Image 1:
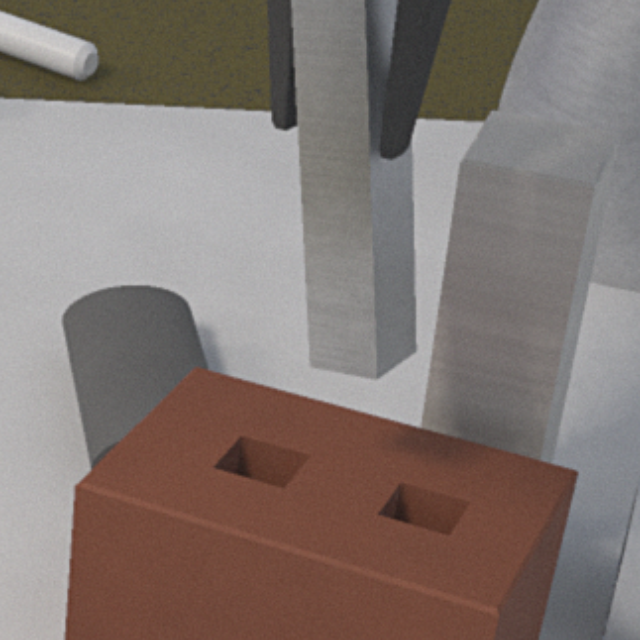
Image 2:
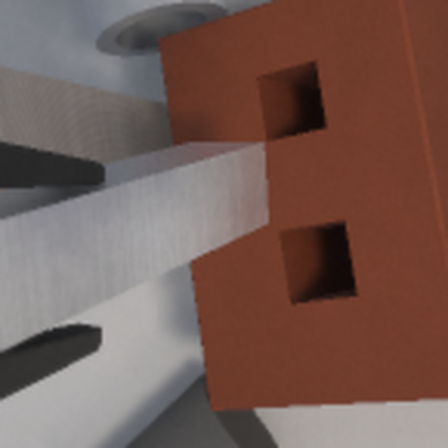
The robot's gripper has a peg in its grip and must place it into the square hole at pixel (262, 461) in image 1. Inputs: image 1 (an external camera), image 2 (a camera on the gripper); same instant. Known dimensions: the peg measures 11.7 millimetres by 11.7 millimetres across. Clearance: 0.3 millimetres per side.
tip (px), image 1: [363, 359]
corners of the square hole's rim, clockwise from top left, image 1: [241, 435], [311, 455], [284, 488], [212, 467]
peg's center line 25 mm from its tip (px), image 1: [357, 202]
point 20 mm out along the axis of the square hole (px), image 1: [276, 350]
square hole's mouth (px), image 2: [317, 262]
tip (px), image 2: [230, 181]
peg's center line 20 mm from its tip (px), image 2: [153, 209]
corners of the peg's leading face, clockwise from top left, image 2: [193, 141], [264, 142], [268, 223], [198, 218]
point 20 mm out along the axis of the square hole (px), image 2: [256, 272]
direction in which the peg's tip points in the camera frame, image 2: [0.50, -0.14, 0.86]
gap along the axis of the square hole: 21.9 mm
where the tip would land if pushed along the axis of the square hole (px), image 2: [299, 182]
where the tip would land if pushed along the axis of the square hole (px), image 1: [343, 481]
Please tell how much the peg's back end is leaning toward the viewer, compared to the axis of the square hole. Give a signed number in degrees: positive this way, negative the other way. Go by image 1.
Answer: -3
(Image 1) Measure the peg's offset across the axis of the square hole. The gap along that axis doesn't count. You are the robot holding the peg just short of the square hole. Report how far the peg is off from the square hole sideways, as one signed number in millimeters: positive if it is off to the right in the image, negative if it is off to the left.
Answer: +13.3 mm
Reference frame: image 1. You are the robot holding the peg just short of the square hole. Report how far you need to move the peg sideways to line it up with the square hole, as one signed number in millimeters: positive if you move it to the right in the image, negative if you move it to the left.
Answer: -13.3 mm
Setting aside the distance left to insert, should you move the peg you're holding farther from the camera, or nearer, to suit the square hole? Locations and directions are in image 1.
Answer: Farther
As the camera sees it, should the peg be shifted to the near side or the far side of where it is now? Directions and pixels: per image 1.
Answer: the far side
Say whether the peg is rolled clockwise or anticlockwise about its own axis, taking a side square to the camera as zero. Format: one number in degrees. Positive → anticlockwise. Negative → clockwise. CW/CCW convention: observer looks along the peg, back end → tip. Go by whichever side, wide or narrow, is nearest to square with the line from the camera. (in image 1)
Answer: -32
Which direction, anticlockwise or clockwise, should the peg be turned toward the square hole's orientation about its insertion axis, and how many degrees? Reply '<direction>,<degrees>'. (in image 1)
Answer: anticlockwise,12
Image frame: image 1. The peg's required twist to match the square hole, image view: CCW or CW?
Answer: CCW
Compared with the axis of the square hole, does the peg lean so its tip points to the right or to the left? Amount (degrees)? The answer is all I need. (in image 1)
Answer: 10 degrees right
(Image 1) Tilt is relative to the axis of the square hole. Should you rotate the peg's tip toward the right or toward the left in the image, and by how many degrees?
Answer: Toward the left, 10°
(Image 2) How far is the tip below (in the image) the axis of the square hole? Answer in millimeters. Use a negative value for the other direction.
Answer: -13.5
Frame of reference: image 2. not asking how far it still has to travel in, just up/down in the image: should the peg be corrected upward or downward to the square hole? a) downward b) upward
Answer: a
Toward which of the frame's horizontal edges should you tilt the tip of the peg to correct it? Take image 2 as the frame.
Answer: Toward the bottom edge
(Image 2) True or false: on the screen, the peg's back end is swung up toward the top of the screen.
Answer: False
